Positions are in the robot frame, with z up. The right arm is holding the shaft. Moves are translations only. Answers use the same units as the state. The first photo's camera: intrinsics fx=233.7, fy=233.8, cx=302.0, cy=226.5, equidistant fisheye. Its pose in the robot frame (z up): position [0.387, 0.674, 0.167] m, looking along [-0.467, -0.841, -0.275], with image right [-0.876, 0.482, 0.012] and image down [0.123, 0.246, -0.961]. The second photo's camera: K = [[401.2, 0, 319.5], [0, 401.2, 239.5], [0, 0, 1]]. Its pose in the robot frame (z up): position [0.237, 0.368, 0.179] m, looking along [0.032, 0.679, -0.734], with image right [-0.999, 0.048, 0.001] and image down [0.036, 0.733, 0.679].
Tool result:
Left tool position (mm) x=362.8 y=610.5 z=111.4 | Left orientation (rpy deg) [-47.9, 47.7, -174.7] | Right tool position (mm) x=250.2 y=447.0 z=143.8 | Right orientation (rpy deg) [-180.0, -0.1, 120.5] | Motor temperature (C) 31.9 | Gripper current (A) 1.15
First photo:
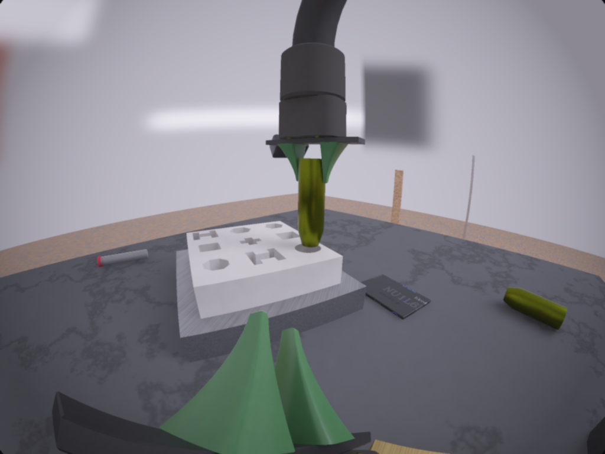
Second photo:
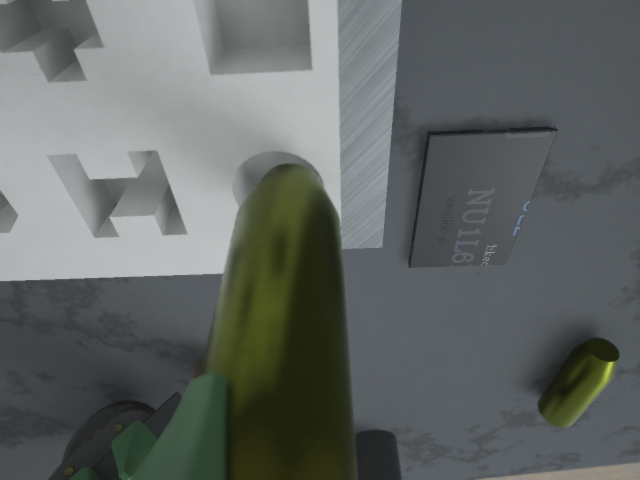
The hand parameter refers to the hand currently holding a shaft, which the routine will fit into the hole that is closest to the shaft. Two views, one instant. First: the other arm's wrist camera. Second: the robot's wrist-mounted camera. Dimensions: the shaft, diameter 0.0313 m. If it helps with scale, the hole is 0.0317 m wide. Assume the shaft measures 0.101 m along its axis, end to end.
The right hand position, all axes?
x=250.2 y=447.0 z=143.8
